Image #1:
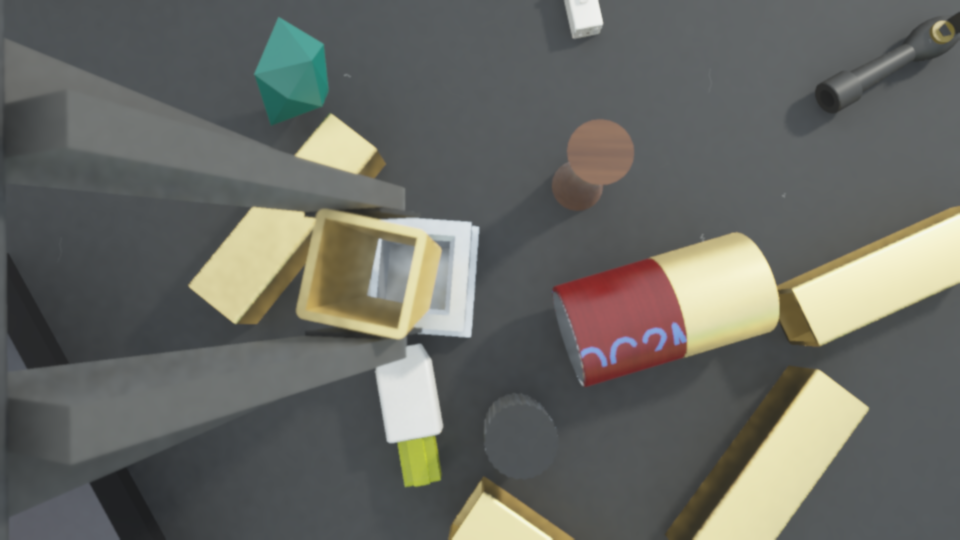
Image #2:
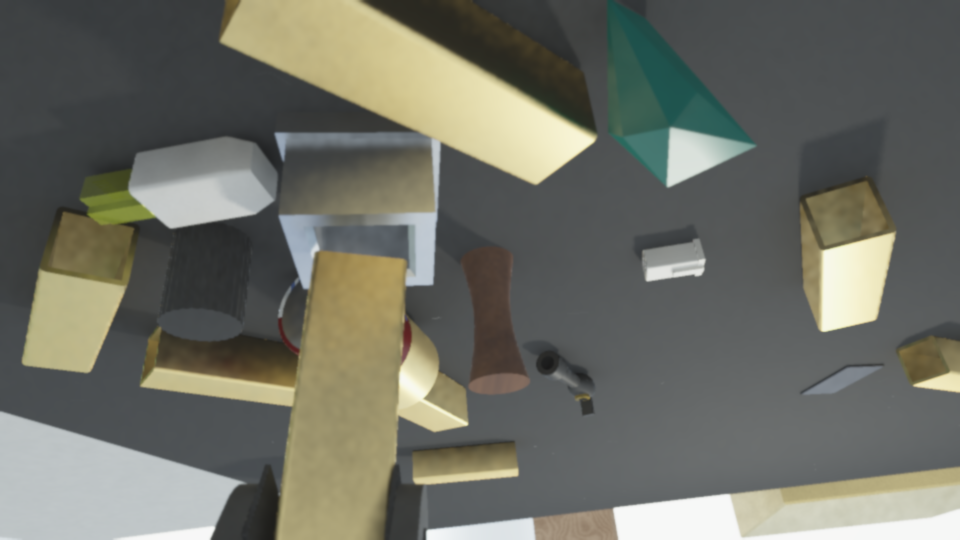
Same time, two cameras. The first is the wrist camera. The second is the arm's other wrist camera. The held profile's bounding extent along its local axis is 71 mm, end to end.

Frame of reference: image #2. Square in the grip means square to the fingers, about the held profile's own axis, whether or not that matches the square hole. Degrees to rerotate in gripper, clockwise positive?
-12.6°

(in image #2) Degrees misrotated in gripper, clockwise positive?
+12.6°

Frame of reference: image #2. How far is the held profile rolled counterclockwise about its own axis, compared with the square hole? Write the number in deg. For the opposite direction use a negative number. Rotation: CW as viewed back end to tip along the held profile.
-7.6

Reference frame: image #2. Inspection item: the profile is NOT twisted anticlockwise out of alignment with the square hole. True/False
True

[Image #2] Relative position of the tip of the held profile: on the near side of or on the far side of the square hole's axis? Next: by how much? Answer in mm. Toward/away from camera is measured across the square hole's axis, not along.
2 mm to the near side

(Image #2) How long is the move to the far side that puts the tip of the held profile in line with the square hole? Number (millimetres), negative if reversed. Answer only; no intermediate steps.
+2

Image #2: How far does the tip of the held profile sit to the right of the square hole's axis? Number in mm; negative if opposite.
-1

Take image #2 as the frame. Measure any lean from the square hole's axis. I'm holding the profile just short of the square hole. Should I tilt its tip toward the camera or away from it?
Away from the camera.

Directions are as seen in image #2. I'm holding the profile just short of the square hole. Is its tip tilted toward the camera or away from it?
Toward the camera.

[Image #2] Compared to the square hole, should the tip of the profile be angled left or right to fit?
Left.

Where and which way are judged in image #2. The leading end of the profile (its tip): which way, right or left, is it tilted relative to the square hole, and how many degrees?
Right, 4.3°

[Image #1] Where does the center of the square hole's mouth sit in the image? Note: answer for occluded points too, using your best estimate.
(412, 272)

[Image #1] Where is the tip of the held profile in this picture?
(401, 273)

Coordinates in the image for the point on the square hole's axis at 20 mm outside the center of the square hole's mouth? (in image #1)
(404, 266)

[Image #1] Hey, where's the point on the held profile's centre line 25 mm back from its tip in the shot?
(391, 273)

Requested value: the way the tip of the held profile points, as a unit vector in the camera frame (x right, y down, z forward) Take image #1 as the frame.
[-0.02, 0.00, 1.00]

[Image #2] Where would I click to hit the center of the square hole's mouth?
(364, 253)

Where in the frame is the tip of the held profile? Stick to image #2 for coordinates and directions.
(359, 275)

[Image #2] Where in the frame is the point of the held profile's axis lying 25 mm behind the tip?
(348, 381)

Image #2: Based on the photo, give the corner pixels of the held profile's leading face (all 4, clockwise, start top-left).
(313, 249), (408, 259), (398, 297), (314, 289)

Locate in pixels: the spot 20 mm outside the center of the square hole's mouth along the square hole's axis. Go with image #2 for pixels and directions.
(363, 331)

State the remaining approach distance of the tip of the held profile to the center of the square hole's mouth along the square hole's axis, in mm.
7 mm

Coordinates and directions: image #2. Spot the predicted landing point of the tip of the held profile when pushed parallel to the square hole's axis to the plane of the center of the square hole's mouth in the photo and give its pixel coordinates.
(359, 248)

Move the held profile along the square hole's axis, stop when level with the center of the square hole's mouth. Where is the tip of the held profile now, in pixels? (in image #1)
(404, 275)
